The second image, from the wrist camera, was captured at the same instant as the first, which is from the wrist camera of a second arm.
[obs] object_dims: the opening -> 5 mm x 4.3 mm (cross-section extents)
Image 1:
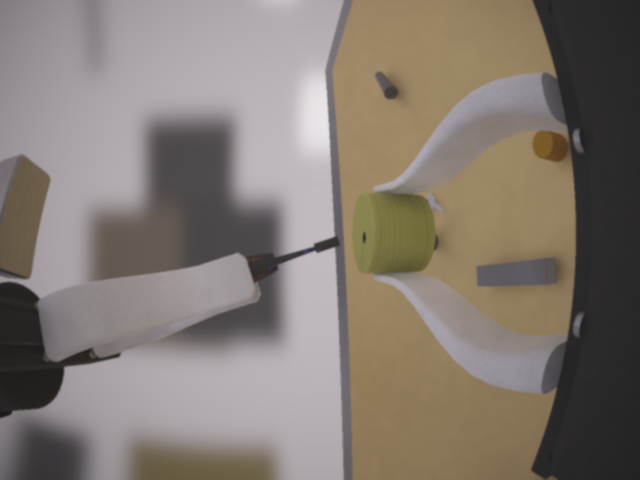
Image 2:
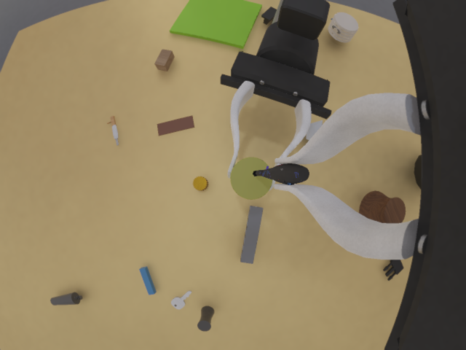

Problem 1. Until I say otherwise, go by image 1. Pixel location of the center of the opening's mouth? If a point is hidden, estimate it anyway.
[364, 237]
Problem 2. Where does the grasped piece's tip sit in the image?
[338, 240]
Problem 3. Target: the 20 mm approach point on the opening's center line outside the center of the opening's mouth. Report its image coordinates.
[315, 237]
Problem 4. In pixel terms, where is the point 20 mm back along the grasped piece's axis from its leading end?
[290, 256]
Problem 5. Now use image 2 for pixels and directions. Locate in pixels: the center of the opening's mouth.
[255, 173]
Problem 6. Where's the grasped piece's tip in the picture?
[258, 172]
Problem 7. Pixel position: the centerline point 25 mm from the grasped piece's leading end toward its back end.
[273, 173]
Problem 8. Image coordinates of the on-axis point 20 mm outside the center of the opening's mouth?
[257, 171]
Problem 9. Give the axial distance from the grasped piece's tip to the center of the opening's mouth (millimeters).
11 mm
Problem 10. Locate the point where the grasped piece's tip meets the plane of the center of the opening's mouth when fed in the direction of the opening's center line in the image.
[257, 173]
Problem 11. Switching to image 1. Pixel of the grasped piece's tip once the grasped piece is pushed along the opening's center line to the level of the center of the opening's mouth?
[364, 240]
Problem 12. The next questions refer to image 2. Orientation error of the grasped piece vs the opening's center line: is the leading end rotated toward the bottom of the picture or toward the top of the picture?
up
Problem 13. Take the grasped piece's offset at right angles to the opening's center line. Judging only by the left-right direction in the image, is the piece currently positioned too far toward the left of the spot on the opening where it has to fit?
No
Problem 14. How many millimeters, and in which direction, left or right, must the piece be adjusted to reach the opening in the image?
1 mm, left
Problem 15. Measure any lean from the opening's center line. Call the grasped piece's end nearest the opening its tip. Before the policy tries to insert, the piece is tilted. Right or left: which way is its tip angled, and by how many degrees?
Left, 17.4 degrees
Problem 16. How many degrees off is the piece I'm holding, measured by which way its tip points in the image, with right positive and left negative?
-17.4°
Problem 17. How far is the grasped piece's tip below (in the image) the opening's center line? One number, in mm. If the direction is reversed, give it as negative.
0
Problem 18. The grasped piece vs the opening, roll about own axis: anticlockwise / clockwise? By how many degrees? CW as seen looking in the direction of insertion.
Can't tell exactly from this view: probably between 27.0 degrees clockwise and 14.0 degrees anticlockwise. A closer look or another angle would help.
